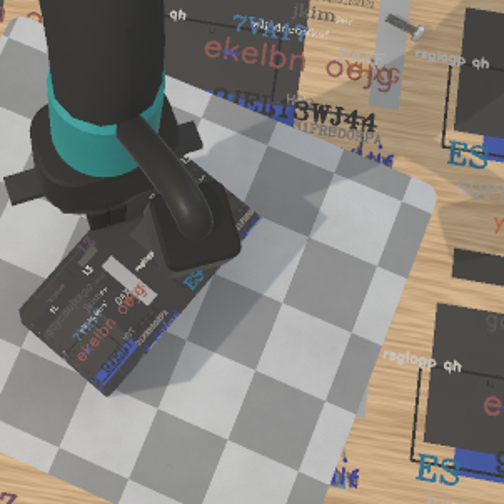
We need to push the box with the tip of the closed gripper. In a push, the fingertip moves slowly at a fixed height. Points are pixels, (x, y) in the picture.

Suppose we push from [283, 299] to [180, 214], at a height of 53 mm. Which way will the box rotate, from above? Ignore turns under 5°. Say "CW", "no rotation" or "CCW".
CCW
